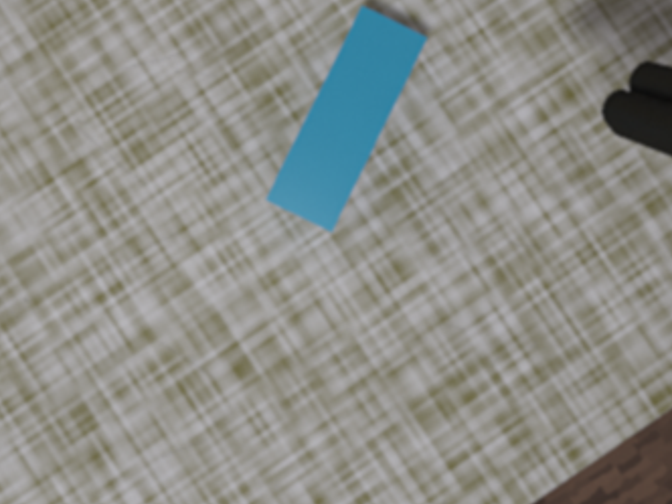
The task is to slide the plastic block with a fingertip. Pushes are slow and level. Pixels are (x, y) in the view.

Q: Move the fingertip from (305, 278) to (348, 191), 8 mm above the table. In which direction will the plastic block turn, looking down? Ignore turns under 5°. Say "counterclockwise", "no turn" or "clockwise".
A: counterclockwise
